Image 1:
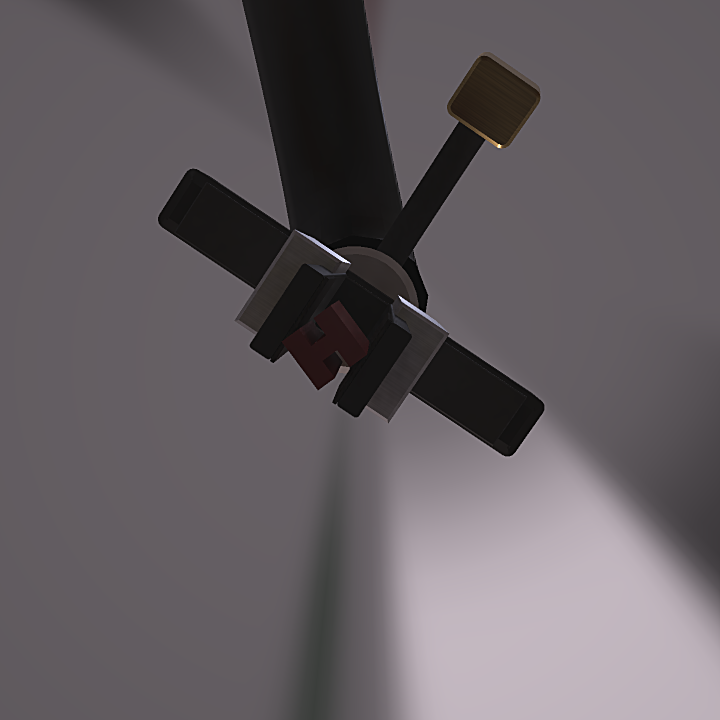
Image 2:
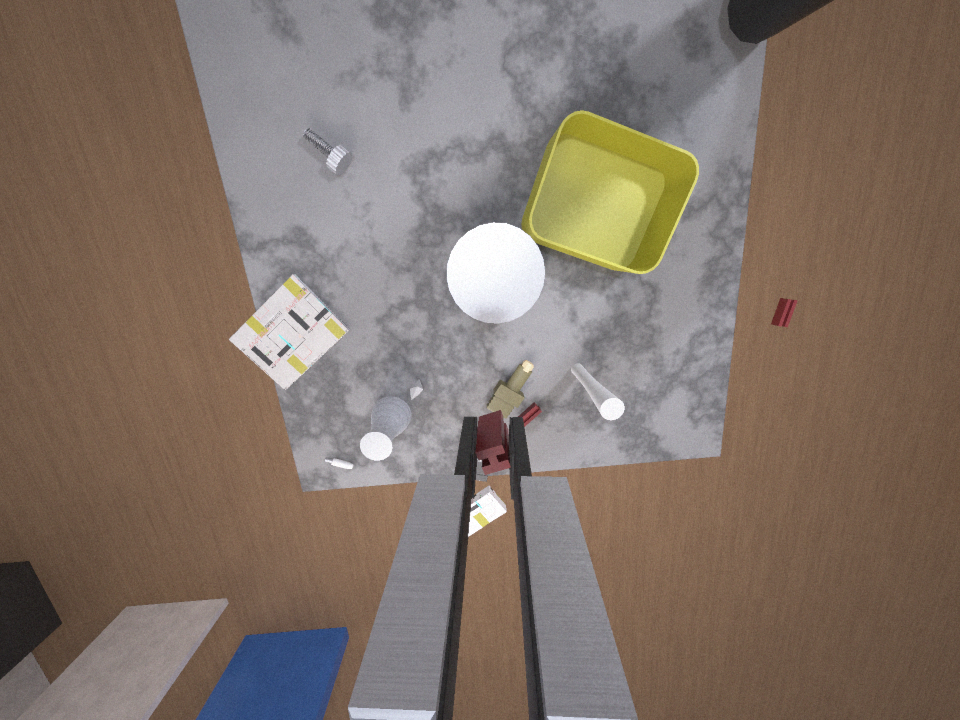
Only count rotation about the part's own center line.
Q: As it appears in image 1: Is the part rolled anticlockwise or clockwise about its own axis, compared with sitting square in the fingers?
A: clockwise
